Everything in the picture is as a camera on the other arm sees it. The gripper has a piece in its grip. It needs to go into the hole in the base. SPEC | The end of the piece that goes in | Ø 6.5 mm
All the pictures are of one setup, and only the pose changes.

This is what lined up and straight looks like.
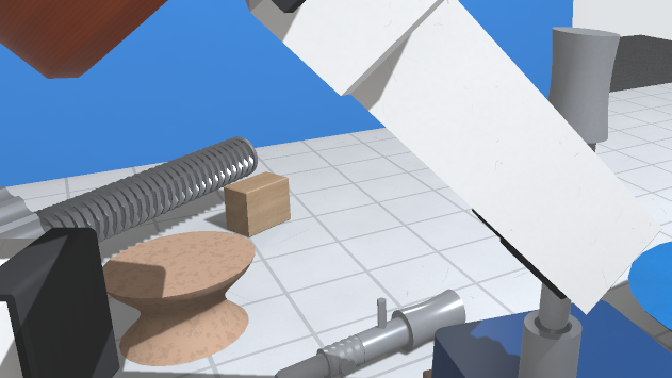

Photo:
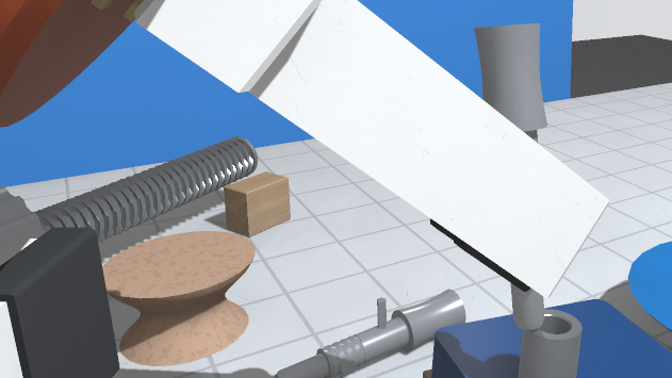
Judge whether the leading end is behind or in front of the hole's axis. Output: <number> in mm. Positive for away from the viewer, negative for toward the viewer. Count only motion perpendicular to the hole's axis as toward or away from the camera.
-2.9
